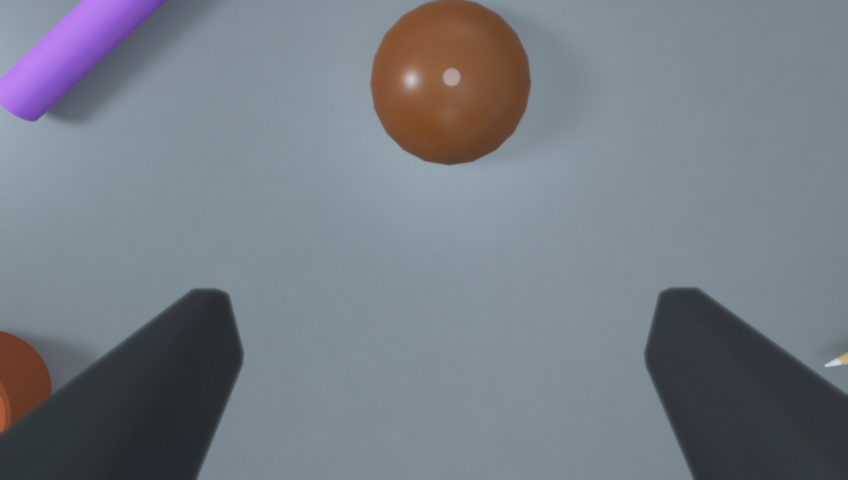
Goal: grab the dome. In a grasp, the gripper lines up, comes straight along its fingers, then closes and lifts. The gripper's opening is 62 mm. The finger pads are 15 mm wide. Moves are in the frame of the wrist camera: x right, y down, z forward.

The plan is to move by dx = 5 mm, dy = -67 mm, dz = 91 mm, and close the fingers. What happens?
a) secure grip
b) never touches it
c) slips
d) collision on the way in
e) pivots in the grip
c

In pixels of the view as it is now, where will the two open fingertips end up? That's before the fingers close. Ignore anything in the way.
(350, 70) and (546, 67)
